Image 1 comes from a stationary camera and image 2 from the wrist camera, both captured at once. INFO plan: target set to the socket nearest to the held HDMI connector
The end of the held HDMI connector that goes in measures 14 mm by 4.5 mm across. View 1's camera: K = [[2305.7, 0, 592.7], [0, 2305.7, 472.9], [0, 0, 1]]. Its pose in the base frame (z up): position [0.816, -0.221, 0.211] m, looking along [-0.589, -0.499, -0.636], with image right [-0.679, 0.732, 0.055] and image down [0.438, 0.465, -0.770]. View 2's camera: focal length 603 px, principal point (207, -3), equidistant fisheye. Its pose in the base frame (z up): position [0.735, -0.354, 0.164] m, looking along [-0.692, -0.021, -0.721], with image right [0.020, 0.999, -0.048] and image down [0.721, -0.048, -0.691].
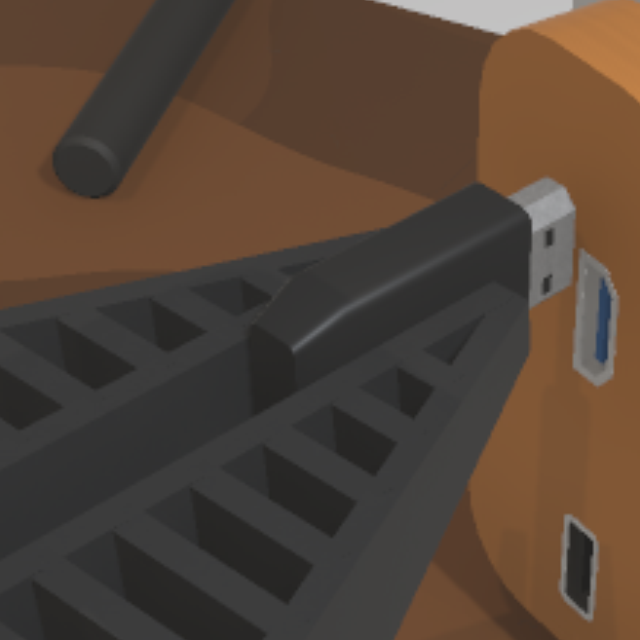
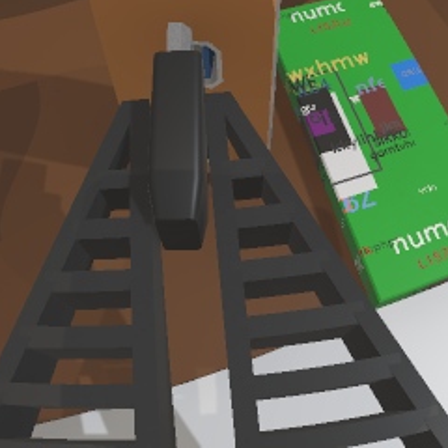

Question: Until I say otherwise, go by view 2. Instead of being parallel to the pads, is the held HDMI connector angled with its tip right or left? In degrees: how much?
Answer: right, 4 degrees
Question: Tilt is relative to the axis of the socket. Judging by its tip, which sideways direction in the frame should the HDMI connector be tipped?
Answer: Right
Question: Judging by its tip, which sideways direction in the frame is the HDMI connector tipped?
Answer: Left
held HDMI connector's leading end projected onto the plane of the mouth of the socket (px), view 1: (578, 230)
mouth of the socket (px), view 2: (205, 66)
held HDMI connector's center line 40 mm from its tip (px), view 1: (283, 390)
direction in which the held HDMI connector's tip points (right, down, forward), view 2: [-0.01, -0.73, 0.69]
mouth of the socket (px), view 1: (595, 323)
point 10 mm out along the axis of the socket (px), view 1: (525, 353)
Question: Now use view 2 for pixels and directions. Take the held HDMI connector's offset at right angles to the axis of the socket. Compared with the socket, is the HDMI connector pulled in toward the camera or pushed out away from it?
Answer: Pulled in
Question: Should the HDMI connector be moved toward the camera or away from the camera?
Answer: away from the camera
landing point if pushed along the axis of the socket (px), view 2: (184, 34)
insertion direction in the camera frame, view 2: [0.13, -0.72, 0.68]
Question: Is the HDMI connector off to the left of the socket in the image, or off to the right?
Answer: It's off to the left.
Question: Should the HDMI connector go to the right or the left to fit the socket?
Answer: It should go to the right.
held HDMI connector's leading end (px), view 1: (560, 237)
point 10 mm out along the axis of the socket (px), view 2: (199, 103)
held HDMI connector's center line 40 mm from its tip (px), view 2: (179, 229)
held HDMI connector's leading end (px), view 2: (182, 43)
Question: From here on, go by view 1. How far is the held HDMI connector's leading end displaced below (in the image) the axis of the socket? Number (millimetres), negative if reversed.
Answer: -10
